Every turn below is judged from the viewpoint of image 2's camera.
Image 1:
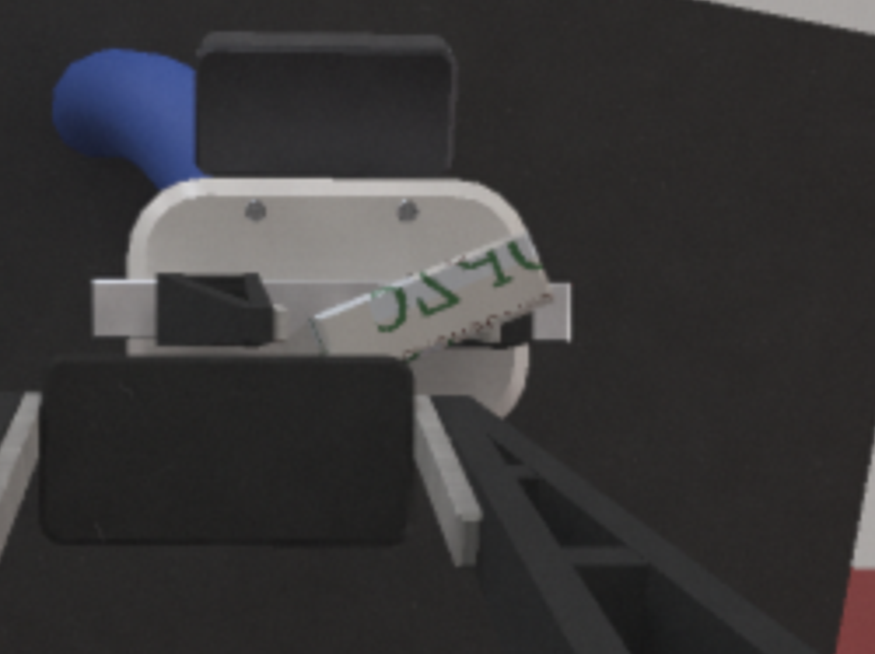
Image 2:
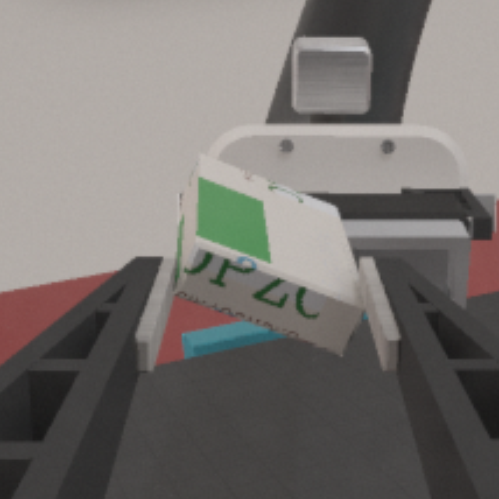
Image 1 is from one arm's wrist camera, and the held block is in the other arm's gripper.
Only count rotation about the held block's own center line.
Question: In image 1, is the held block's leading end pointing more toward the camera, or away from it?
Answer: toward

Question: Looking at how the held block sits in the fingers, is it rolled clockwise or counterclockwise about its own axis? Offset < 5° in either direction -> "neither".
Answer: clockwise
